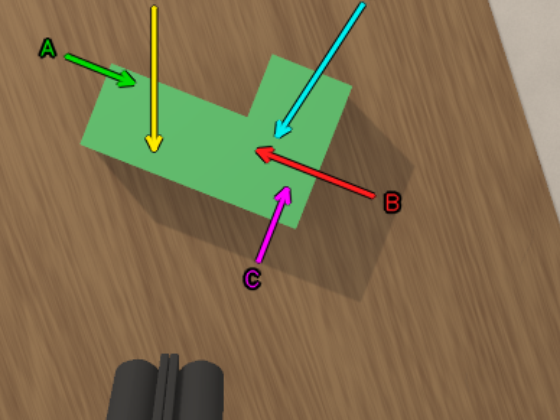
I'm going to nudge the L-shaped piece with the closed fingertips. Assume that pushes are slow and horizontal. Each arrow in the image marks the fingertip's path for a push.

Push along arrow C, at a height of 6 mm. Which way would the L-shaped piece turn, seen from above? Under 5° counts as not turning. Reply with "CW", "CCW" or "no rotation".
CCW
